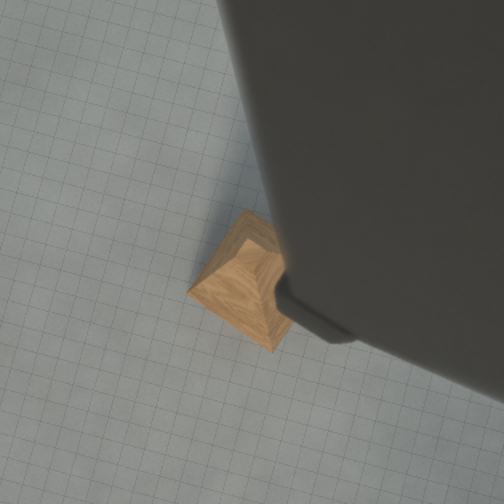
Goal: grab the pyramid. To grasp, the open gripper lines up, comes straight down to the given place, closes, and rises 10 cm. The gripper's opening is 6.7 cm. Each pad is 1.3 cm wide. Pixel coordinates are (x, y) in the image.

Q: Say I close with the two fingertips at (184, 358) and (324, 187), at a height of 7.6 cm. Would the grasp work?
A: Yes
